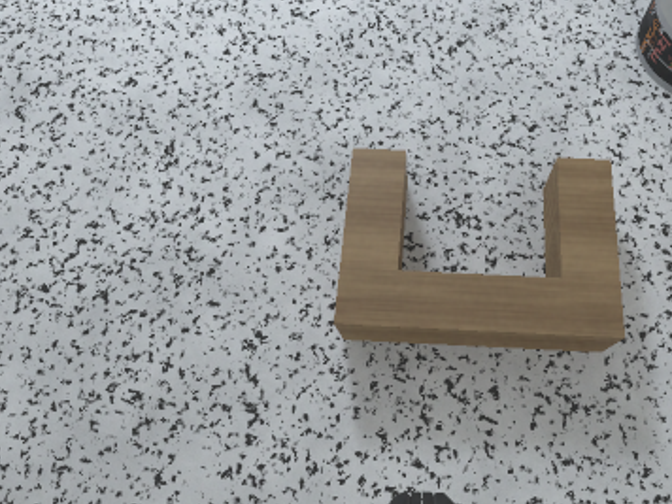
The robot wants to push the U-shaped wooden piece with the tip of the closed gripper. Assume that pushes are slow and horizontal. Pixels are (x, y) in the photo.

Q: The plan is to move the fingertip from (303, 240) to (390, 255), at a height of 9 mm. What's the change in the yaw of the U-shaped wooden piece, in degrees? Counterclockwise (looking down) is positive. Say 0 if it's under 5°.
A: 0
